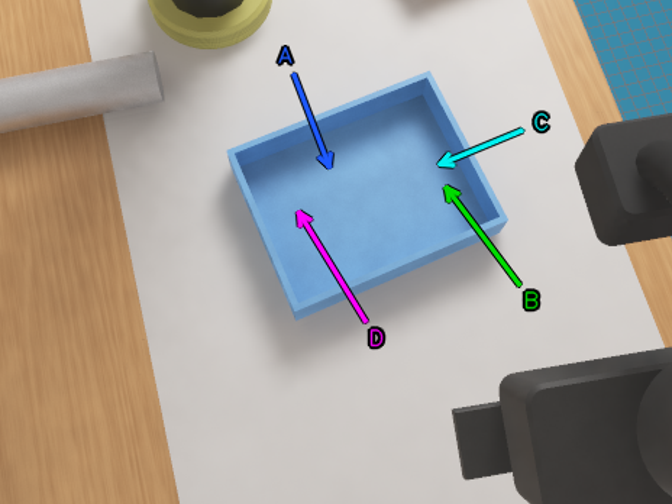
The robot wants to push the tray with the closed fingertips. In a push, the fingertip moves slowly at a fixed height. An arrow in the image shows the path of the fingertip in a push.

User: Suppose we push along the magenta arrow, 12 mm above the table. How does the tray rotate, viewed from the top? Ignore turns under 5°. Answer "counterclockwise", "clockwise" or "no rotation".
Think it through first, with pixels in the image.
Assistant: The push goes from [365, 321] to [299, 212].
In the image, it goes mostly up.
The center of mass is at [364, 195].
The push's line passes left of the center of mass.
Pushing up, left of the center of mass, turns it clockwise.
Answer: clockwise
